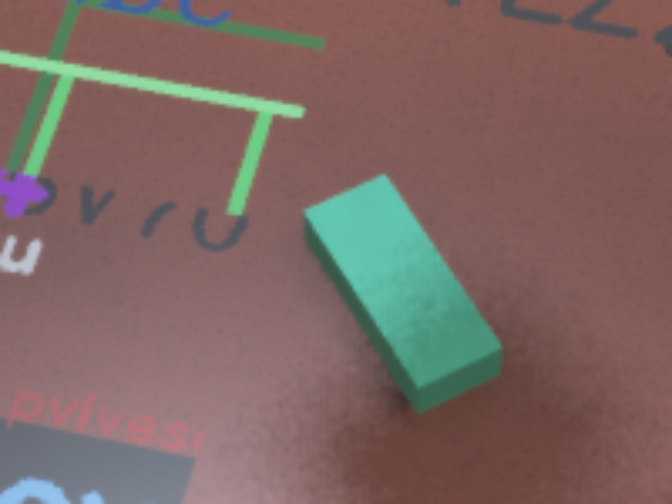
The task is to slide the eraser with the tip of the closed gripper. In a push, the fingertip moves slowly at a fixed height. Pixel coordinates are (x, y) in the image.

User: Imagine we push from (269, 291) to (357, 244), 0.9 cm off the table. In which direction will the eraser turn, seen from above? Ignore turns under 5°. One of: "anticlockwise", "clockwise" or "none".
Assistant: clockwise

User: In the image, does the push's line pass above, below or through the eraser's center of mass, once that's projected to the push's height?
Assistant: Above it

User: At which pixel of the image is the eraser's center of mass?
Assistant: (400, 292)

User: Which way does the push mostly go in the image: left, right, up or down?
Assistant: right
